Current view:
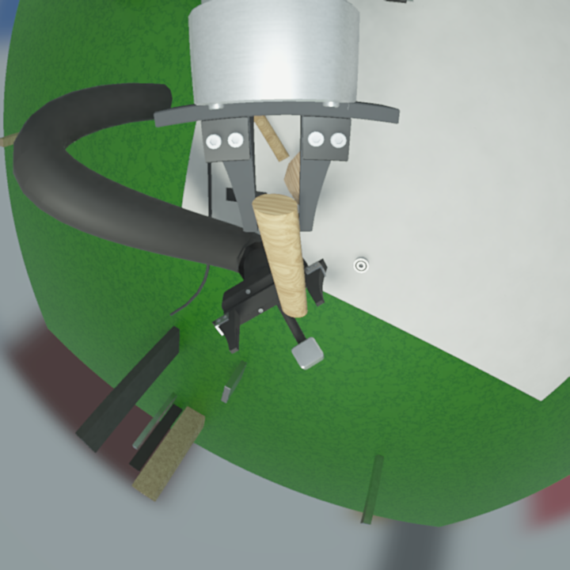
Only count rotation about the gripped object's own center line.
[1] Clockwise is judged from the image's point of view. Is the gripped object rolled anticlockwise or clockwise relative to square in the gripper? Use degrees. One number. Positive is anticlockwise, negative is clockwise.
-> -18
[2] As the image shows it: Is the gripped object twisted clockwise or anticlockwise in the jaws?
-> Clockwise
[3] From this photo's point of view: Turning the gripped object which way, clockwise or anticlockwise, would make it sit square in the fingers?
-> Anticlockwise
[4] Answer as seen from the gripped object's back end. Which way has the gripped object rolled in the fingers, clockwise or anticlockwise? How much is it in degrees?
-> Clockwise, 18 deg
